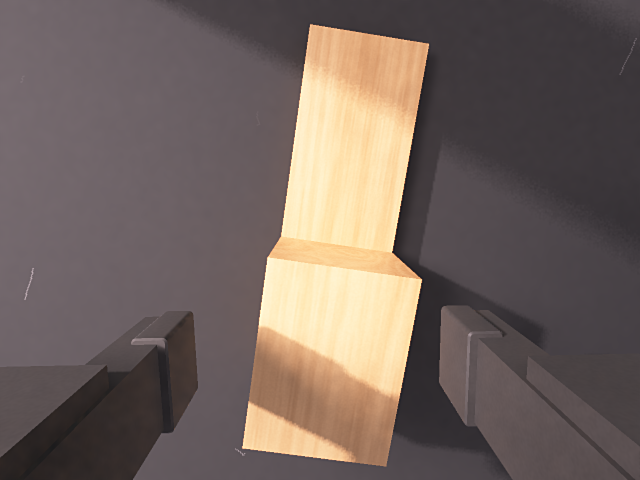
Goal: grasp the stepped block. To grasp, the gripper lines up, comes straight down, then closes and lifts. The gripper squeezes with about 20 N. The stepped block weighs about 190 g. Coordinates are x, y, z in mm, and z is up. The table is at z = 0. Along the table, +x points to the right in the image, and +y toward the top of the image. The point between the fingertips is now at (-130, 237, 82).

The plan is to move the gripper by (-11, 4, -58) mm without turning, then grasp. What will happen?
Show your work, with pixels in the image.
Open fingertips: (210, 287) and (375, 284)
Their height above the table: 25 mm
Way in: a finger hits the stepped block at (398, 280).
Answer: A finger hits the stepped block on the way in.

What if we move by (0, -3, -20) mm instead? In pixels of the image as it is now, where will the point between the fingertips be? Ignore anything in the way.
(317, 333)

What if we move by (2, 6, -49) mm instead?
(321, 287)

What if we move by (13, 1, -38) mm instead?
(350, 306)

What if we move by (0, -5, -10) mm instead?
(318, 349)

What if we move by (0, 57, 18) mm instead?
(318, 156)

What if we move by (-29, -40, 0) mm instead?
(229, 466)

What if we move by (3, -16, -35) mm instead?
(324, 349)

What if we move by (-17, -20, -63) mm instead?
(281, 333)
